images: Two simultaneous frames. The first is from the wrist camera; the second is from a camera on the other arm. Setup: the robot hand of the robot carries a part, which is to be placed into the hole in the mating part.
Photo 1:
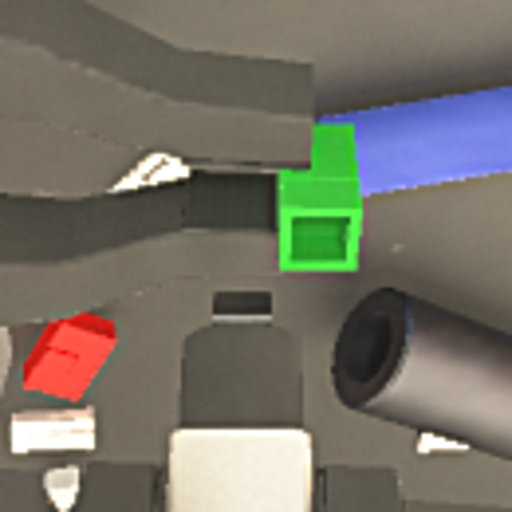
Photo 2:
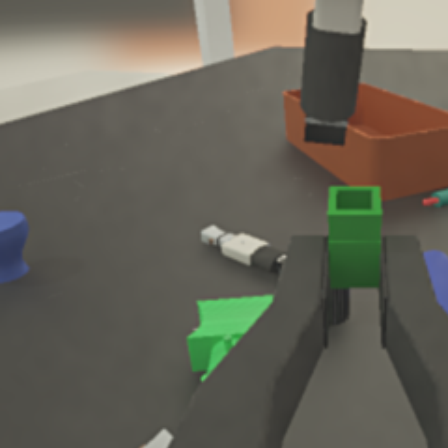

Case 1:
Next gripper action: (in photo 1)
Swing the part's back end 7.2° nearer to the camera, pivoting on its tip. Shift the part 12 mm to the right and 7 mm further from the camera. Then guide it straight in.
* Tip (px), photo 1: (242, 309)
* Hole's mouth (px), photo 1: (319, 239)
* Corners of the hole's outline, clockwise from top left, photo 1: (292, 216), (350, 217), (345, 262), (290, 261)
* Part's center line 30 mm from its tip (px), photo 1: (239, 492)
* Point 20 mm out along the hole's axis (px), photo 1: (324, 325)
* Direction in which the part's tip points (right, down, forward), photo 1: [0.02, -0.81, 0.58]
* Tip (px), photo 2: (324, 135)
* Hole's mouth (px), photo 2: (354, 199)
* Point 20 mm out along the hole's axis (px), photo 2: (354, 125)
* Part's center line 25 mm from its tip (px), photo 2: (338, 7)
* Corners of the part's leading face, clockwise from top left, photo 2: (306, 125), (344, 129), (344, 146), (303, 142)
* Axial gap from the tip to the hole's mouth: 23 mm
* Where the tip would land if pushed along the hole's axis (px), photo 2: (328, 229)
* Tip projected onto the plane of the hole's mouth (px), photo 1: (244, 208)

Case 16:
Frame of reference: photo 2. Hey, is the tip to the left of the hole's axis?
Yes
